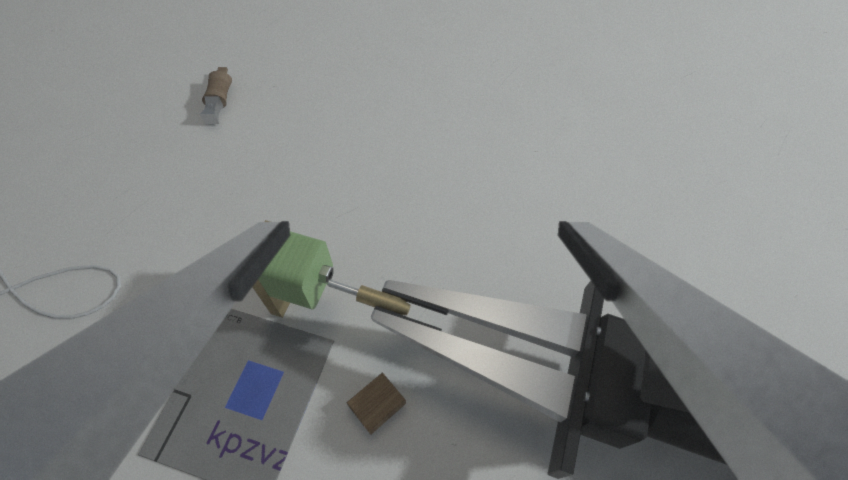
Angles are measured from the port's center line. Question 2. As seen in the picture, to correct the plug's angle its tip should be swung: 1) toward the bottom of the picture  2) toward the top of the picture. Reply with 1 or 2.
1

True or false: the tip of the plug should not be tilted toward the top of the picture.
True

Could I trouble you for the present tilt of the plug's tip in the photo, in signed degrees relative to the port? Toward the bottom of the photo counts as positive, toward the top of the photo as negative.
-2°

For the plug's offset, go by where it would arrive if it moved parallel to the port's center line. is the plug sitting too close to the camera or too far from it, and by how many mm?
too close to the camera, 6.0 mm

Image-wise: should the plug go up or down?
Up

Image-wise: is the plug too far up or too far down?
Too far down
